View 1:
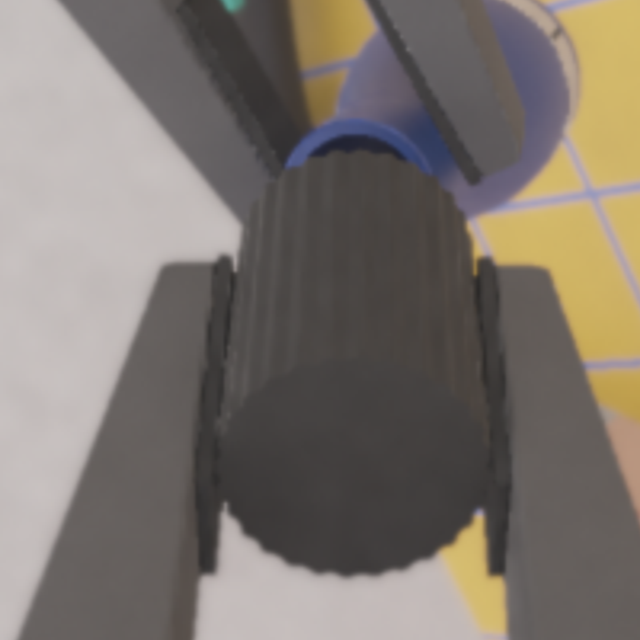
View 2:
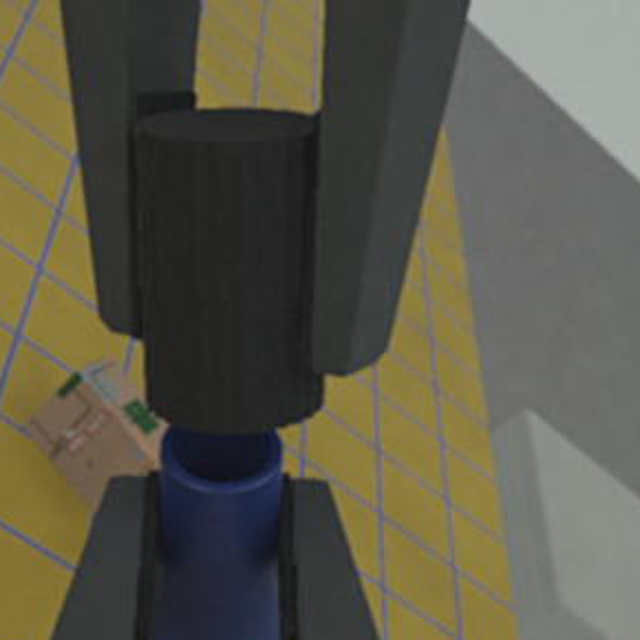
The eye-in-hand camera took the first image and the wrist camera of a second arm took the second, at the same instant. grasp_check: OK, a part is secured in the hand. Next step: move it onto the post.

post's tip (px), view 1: (358, 198)
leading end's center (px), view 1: (355, 253)
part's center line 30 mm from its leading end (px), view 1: (353, 471)
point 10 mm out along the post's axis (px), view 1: (330, 224)
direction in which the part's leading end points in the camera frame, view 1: [-0.02, -0.52, 0.86]
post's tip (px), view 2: (221, 446)
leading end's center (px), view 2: (234, 399)
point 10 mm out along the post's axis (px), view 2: (224, 378)
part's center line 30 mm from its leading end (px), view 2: (232, 124)
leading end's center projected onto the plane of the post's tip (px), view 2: (233, 423)
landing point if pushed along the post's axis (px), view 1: (365, 243)
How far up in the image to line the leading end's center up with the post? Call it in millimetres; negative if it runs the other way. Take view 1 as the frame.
4
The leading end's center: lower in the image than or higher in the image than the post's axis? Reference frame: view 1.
lower
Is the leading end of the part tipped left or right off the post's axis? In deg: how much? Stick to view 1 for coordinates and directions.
left, 11.8°
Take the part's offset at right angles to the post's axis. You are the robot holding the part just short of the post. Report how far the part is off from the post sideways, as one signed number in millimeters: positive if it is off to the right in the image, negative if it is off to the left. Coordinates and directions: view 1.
+1 mm
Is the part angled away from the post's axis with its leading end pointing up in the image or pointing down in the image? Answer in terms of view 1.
up
